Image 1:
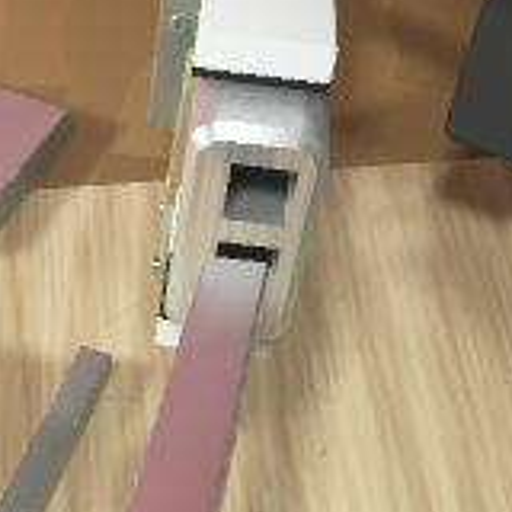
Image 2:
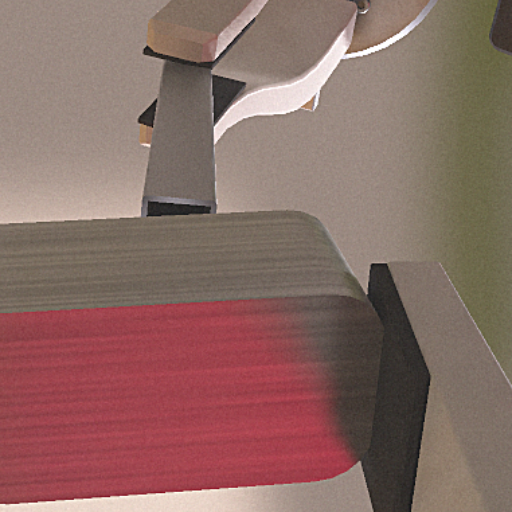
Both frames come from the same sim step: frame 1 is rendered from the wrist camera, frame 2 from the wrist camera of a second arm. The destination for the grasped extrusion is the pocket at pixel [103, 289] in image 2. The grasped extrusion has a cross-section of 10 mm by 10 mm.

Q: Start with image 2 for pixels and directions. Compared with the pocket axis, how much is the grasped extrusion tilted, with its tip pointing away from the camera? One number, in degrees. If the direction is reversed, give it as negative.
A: -7
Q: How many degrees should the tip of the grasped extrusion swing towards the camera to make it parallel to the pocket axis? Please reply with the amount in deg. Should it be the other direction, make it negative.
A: -7
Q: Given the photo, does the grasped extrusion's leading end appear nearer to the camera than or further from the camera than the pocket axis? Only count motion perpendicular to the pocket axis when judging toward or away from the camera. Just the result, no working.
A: Further
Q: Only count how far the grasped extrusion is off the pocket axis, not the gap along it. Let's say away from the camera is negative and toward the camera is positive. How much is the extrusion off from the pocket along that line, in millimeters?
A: -4.8 mm
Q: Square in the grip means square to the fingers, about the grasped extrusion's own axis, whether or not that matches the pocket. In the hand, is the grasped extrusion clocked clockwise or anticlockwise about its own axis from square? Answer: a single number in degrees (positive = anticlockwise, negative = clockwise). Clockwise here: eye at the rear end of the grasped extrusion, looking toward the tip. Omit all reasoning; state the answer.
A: -1
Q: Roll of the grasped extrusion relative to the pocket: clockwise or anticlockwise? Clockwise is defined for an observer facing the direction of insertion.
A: Anticlockwise
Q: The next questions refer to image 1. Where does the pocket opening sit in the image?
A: (244, 269)
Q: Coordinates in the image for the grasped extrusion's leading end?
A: (233, 288)
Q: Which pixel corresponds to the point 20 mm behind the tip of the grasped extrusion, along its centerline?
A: (215, 358)
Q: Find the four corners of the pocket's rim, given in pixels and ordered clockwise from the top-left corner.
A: (217, 240), (281, 249), (269, 297), (209, 289)
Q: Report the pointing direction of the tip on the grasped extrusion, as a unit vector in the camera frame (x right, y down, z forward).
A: [0.22, -0.63, 0.74]
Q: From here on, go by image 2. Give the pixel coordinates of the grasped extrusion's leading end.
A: (176, 233)
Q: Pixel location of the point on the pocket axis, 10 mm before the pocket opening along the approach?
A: (96, 251)
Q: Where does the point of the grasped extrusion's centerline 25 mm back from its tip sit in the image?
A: (180, 176)
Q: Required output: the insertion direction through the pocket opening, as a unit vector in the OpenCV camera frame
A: [0.11, 0.48, -0.87]
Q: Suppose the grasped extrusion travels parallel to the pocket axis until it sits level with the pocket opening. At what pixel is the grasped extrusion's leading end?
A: (198, 303)
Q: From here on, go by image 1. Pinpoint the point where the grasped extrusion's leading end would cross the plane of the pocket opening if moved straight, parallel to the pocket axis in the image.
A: (240, 214)
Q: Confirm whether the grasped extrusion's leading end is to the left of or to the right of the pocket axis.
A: Left
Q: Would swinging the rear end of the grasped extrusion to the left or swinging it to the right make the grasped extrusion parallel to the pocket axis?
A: Right
